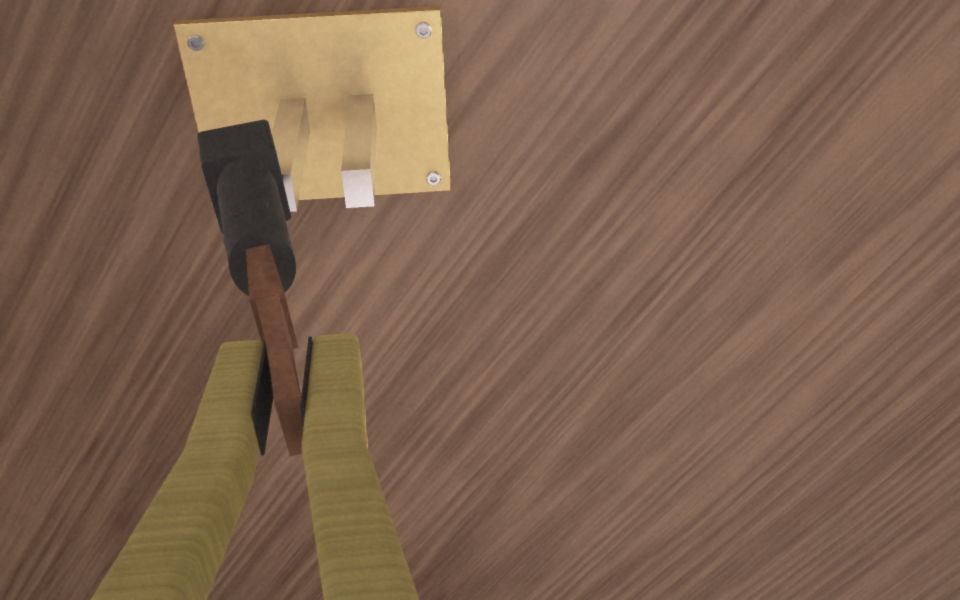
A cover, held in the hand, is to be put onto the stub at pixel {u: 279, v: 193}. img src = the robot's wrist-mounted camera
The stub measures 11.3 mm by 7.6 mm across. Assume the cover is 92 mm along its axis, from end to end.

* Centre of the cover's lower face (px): (241, 161)
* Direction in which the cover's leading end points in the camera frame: [-0.30, -0.63, 0.72]
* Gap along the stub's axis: 4.2 mm
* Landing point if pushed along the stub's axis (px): (243, 153)
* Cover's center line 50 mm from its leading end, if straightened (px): (209, 270)
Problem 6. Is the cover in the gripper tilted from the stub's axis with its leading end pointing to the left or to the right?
Left
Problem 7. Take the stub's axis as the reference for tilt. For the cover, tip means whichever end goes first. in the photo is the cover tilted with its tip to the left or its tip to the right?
left
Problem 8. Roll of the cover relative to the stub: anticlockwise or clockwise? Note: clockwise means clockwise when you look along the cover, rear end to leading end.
Anticlockwise
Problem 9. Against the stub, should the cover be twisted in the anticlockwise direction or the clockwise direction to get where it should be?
clockwise
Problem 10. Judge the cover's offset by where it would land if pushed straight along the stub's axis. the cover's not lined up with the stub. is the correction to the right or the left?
to the right
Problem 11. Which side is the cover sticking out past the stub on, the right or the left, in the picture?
left
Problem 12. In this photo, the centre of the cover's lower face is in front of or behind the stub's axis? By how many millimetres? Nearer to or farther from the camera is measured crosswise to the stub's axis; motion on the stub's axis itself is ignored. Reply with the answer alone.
In front, 8.8 mm
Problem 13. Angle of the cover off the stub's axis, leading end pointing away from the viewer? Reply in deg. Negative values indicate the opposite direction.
-1
